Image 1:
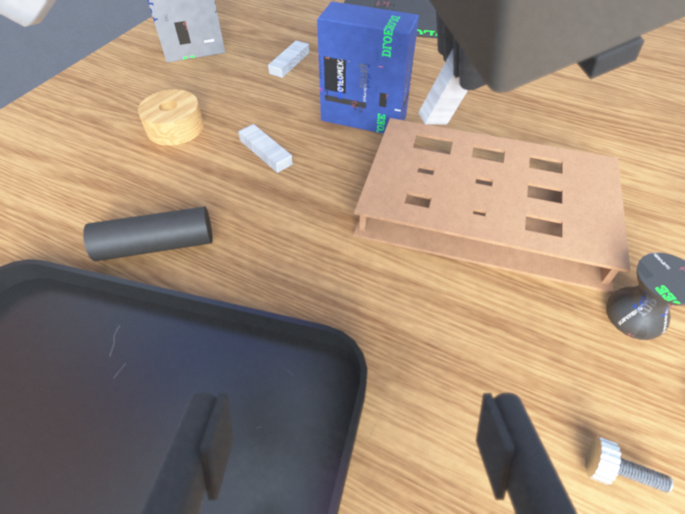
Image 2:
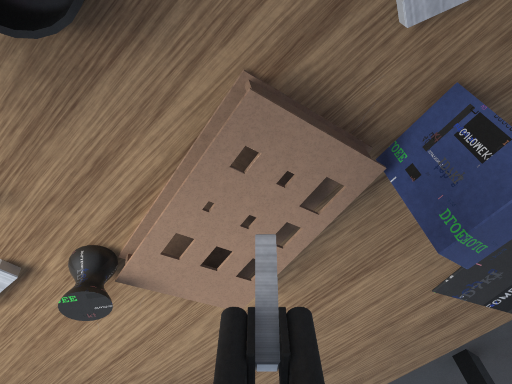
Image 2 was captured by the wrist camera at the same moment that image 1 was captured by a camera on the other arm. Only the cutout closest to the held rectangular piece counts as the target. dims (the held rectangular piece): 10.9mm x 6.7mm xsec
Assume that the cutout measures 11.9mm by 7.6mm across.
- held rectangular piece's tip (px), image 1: (432, 119)
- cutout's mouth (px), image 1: (418, 199)
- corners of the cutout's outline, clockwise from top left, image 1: (407, 192), (431, 196), (428, 207), (404, 202)
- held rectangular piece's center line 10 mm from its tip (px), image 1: (443, 99)
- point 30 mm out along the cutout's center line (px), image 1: (426, 150)
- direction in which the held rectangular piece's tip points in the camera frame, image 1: [-0.29, 0.54, 0.79]
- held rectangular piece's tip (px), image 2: (265, 241)
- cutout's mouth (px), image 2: (245, 160)
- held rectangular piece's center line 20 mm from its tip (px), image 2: (266, 300)
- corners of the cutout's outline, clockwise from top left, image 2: (245, 146), (260, 153), (244, 173), (229, 166)
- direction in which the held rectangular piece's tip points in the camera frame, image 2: [0.00, -0.82, 0.57]
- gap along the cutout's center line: 45.7 mm
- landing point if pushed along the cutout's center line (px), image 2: (245, 160)
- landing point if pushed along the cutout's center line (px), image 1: (417, 199)
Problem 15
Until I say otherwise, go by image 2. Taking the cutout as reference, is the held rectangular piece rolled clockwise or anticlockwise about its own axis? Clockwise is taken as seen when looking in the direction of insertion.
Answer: anticlockwise
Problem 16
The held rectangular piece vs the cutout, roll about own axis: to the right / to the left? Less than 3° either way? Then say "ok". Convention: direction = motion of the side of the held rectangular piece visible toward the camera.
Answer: left
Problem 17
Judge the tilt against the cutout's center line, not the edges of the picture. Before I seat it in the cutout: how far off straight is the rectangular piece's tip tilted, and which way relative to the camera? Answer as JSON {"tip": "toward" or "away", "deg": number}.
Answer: {"tip": "toward", "deg": 13.0}
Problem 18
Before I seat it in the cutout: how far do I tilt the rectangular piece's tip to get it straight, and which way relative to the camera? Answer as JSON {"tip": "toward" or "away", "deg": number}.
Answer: {"tip": "away", "deg": 13.0}
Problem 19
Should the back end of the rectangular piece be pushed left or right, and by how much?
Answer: Right, 11.6°
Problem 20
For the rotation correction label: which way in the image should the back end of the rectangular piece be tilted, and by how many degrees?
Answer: Right, 11.6°
